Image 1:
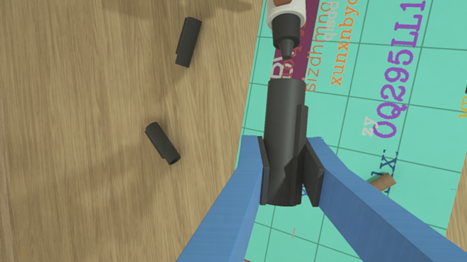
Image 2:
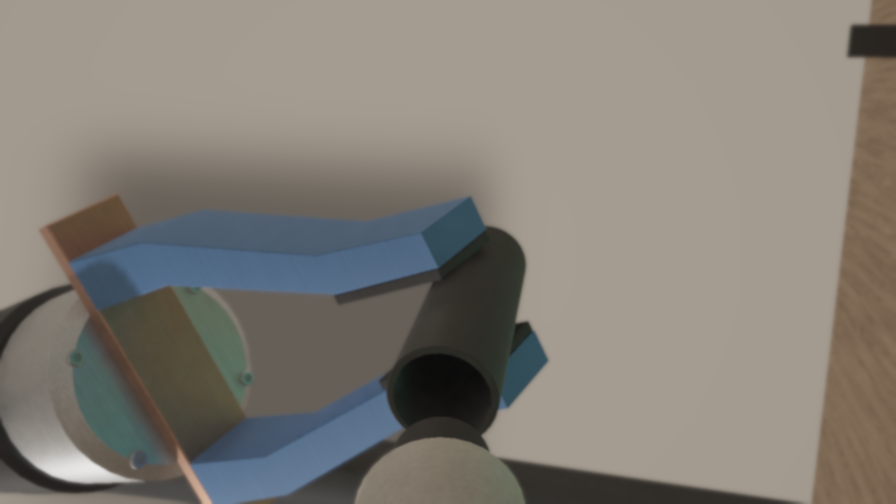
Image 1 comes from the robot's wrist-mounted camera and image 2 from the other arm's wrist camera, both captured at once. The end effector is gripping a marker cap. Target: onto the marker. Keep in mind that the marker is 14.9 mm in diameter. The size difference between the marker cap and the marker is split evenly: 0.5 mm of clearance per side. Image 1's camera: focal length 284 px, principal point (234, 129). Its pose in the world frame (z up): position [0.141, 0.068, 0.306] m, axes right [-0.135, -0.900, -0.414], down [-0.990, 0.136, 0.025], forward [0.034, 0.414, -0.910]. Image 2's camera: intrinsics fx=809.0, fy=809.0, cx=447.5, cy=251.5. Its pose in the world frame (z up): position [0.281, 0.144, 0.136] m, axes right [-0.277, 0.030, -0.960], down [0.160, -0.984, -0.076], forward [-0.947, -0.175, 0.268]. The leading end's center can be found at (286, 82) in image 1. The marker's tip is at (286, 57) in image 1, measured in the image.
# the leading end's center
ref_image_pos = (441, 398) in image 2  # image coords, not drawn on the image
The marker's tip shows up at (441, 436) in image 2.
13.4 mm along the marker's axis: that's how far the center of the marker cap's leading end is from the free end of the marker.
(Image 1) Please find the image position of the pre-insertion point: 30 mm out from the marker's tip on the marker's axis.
(287, 115)
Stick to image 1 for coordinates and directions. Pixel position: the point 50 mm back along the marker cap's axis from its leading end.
(278, 186)
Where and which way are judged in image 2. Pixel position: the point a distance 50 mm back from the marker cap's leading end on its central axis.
(481, 276)
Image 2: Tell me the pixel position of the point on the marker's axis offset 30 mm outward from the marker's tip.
(442, 360)
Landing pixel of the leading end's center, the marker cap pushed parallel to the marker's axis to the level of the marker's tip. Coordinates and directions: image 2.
(441, 436)
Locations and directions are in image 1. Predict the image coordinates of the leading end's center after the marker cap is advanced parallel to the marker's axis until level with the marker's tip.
(286, 57)
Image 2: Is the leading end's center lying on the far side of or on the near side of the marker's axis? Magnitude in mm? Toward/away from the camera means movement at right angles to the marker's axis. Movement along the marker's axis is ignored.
near side, 0.1 mm
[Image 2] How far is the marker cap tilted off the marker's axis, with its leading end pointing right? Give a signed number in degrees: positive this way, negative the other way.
-9
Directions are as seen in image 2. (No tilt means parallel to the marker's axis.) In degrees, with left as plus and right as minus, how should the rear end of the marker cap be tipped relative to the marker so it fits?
+9°
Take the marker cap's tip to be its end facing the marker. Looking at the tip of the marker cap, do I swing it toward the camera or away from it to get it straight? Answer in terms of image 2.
Toward
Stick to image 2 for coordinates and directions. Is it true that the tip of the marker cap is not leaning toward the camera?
Yes
